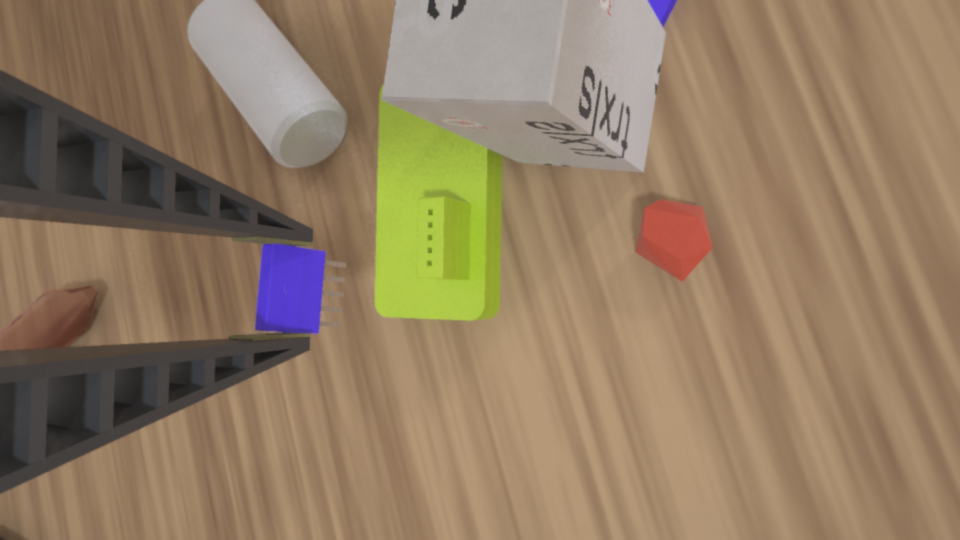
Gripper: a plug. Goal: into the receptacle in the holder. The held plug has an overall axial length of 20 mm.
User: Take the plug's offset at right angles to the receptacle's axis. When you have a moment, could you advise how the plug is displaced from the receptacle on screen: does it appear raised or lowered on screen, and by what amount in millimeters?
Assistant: Lowered, 16.3 mm

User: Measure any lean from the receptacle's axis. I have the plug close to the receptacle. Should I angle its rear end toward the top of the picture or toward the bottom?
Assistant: Bottom

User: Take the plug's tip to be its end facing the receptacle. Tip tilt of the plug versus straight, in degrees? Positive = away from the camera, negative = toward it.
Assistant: -14°

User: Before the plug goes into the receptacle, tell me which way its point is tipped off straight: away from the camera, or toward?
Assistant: Toward

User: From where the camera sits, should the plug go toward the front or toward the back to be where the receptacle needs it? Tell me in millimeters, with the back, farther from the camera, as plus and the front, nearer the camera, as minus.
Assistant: -3.2 mm

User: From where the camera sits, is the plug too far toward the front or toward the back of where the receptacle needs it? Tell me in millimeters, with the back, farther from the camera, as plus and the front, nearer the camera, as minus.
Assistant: +3.2 mm

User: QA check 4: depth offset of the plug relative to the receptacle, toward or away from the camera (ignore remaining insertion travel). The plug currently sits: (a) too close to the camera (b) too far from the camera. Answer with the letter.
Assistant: b
